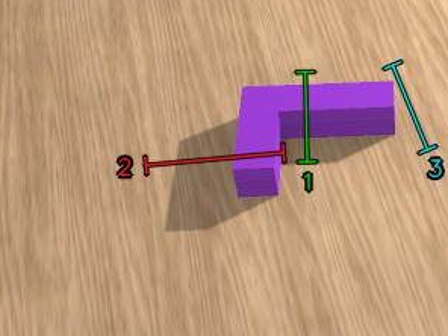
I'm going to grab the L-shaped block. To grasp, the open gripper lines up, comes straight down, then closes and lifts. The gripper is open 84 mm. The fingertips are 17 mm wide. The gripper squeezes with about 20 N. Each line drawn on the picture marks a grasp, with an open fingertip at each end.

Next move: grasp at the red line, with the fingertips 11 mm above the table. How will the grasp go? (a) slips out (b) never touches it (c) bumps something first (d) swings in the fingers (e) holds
e
